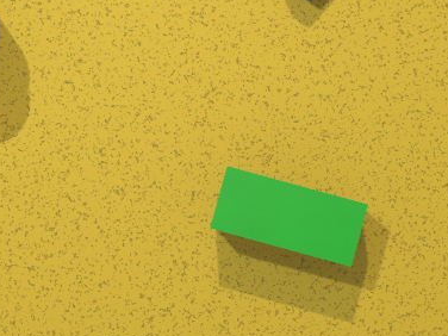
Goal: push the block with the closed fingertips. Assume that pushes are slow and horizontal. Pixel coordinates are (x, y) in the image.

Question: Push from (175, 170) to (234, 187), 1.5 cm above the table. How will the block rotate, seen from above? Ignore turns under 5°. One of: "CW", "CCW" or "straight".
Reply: straight
